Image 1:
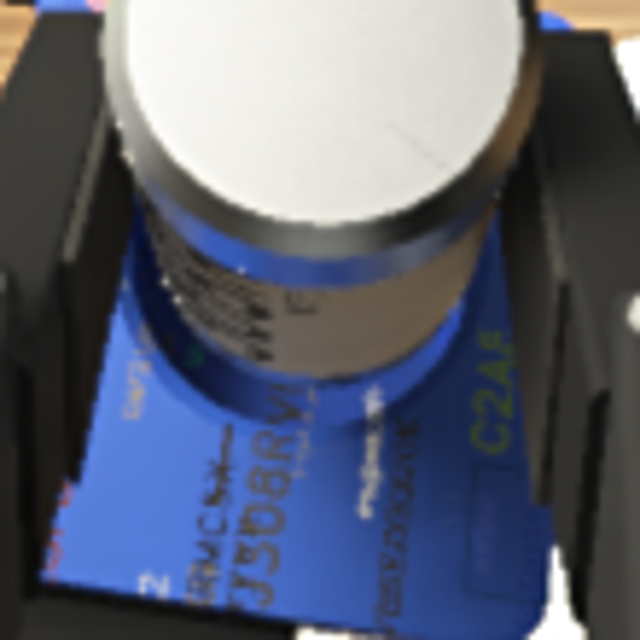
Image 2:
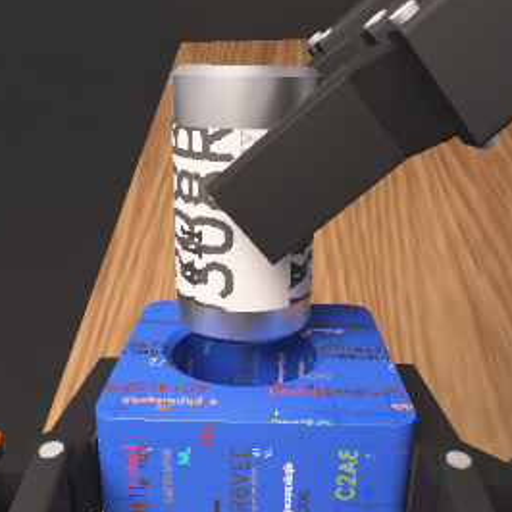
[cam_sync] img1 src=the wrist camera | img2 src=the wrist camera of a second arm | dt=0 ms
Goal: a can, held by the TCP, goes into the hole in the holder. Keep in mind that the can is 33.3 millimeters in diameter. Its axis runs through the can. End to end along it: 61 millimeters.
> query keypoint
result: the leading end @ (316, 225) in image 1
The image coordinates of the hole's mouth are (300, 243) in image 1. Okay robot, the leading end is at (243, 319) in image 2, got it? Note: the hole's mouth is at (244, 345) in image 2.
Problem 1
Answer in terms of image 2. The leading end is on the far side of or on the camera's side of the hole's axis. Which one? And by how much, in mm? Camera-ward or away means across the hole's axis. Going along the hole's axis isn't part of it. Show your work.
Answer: Image 2: leading end at (243, 319), hole at (244, 345)
Image 1: leading end at (316, 225), hole at (300, 243)
Let g be the gap along the axis, d the offset away from image 2's camera, and s the offset to the right in image 2
s ≈ -0.4 mm
In image 2 it looks 6.7 mm out along the axis: 0.9 g + 0.44 d = 6.7
In image 1 it looks 1.6 mm across the axis (right is positive): 0.99 d - 0.11 s = 1.6
Solving: g = 6.7 mm, d = 1.6 mm
Answer: Far side, 1.6 mm
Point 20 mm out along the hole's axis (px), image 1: (301, 195)
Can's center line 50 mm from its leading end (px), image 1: (321, 72)
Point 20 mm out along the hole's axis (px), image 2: (245, 271)
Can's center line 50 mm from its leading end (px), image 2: (245, 116)
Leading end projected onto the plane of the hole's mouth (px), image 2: (243, 342)
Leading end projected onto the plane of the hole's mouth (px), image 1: (315, 240)
